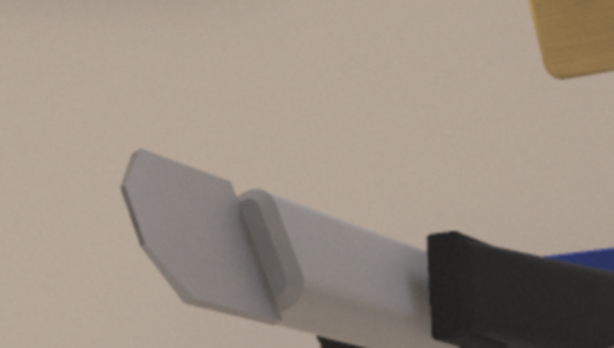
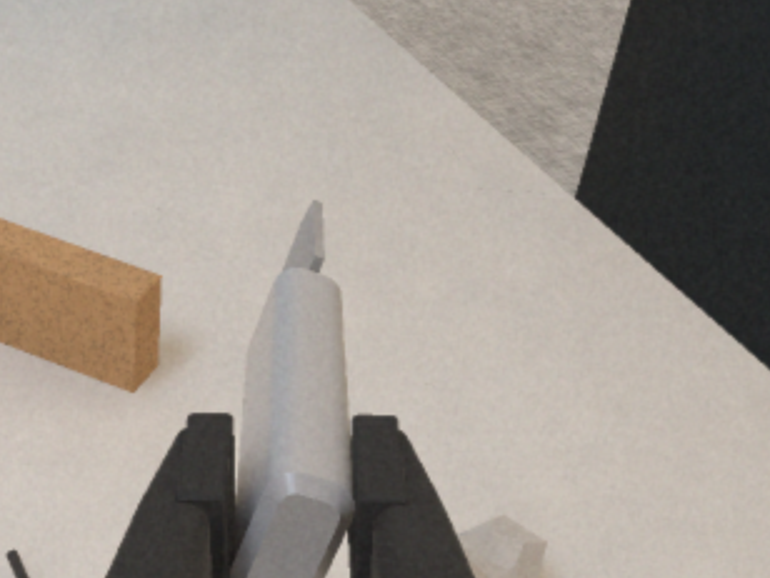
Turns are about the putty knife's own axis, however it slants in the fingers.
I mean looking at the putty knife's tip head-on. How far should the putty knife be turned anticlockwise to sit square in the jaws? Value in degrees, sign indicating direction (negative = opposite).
-19.7

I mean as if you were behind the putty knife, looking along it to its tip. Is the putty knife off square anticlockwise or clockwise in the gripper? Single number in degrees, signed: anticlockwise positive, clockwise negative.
-19.7

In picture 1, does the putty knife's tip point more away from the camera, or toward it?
Toward
